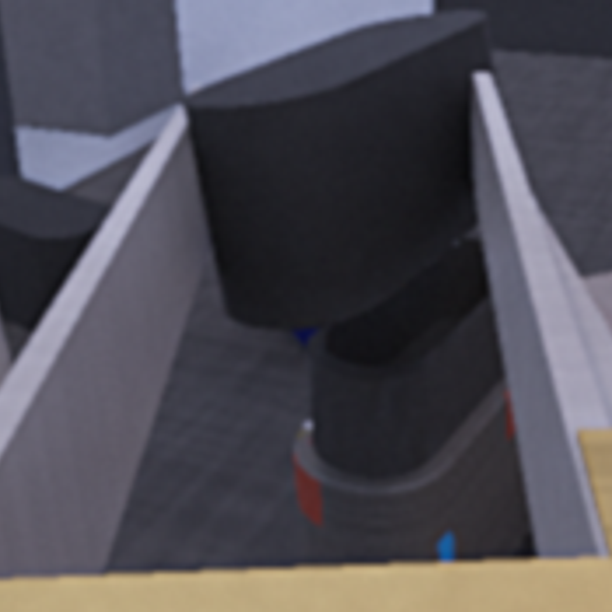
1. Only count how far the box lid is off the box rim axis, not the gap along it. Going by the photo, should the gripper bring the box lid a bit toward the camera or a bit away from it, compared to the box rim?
A bit away from the camera, 12.9 mm.
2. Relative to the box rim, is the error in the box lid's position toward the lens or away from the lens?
Toward the lens
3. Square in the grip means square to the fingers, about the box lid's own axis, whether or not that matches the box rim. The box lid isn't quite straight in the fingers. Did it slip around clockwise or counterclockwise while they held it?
It slipped around clockwise, 31 degrees.
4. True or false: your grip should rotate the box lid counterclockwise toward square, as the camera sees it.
True
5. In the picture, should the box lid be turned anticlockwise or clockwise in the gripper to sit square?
anticlockwise
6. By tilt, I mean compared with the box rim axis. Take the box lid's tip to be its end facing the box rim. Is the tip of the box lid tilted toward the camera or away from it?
toward
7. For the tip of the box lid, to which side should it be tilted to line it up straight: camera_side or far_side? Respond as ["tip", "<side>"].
["tip", "far_side"]
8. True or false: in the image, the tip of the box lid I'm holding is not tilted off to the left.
True
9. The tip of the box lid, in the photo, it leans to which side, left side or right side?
right
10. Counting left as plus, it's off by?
7.2 mm
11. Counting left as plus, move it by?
-7.2 mm
